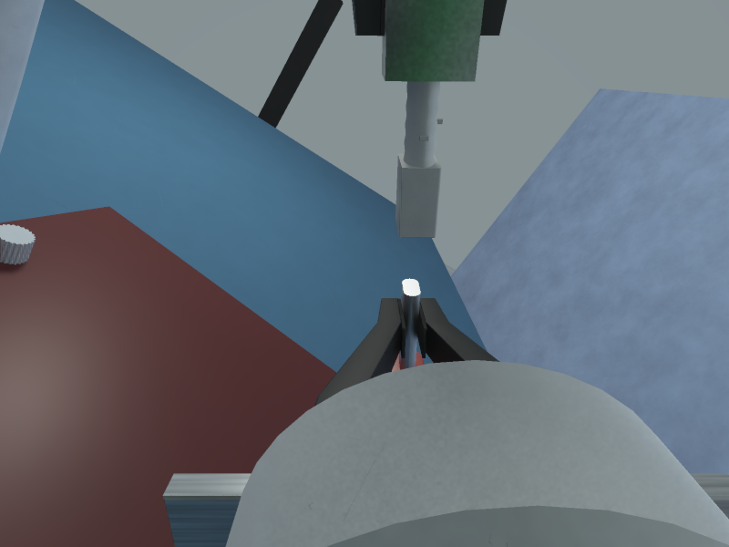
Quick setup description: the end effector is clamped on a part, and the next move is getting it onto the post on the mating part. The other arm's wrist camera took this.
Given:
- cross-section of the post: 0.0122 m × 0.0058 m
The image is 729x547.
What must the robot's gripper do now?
It's lined up and straight, so slide it straight on.

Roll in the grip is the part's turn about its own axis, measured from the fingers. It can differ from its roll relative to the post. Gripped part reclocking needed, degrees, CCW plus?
+4°

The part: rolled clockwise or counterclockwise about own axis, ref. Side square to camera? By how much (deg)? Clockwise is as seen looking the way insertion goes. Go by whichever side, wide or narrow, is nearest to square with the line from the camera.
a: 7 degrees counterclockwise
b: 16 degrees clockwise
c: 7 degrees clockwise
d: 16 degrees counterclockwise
a
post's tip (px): (411, 287)
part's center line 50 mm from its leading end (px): (425, 58)
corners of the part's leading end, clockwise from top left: (395, 217), (428, 217), (436, 238), (398, 238)
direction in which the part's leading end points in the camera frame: [-0.01, 0.88, 0.47]
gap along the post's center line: 23 mm
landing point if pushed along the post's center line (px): (411, 286)
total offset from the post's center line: 0 mm
